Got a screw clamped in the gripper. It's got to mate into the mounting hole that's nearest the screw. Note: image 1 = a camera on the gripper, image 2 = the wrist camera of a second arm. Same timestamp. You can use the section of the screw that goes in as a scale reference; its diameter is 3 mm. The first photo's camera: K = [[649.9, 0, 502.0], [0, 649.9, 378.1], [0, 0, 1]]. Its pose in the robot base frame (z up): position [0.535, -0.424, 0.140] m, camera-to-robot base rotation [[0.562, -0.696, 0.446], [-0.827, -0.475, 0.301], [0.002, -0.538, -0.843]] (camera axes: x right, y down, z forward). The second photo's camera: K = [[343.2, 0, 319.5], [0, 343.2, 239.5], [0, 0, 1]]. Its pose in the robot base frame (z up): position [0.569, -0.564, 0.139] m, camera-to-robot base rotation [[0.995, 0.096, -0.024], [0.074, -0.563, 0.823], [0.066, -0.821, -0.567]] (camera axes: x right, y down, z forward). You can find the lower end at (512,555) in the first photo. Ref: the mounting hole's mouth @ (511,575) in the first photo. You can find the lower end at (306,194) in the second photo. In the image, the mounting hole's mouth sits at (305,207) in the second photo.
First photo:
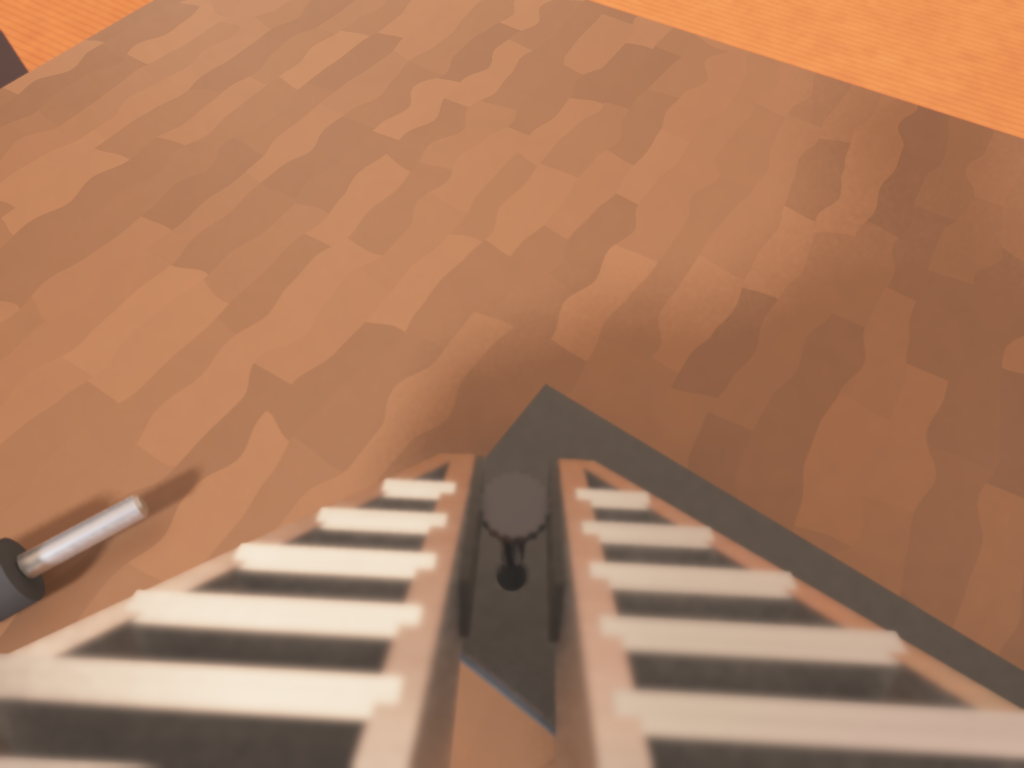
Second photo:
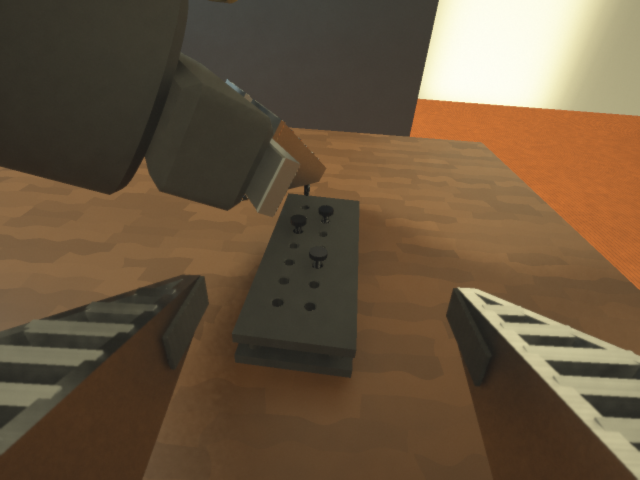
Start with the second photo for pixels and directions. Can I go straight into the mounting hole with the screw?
Yes. It's lined up and straight, so push it straight in.
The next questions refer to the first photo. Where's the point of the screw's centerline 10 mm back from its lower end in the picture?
(513,527)
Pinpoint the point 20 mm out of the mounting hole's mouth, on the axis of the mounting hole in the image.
(514,522)
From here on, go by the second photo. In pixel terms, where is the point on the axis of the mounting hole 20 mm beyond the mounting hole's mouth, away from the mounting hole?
(306,170)
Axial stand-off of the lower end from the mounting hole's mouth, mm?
7.0 mm
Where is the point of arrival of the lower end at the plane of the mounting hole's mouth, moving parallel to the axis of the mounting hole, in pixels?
(306,206)
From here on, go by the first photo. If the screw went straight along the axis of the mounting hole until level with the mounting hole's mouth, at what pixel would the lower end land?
(511,571)
